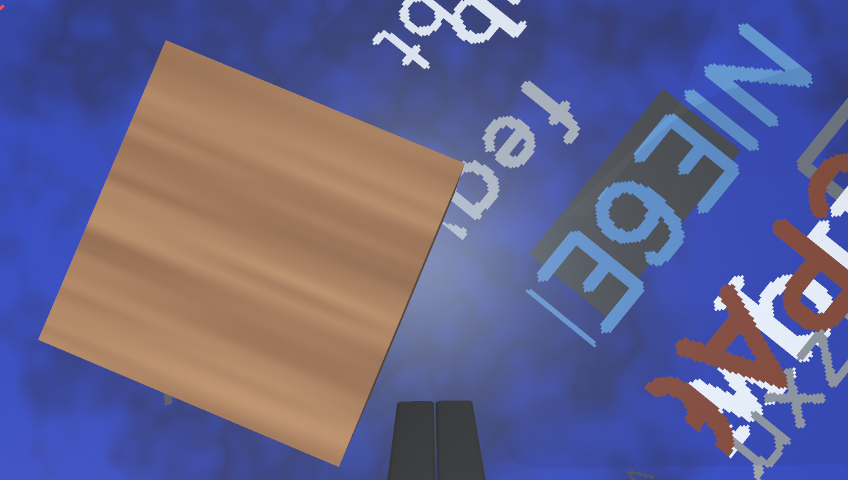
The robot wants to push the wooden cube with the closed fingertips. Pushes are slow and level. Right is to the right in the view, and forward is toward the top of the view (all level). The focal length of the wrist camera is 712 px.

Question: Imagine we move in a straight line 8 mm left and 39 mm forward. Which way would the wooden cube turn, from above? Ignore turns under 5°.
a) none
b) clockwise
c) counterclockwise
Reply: c

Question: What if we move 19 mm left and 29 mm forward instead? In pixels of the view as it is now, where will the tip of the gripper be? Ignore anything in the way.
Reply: (317, 247)

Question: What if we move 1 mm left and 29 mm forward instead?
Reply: (428, 251)

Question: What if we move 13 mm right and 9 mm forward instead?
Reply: (515, 373)
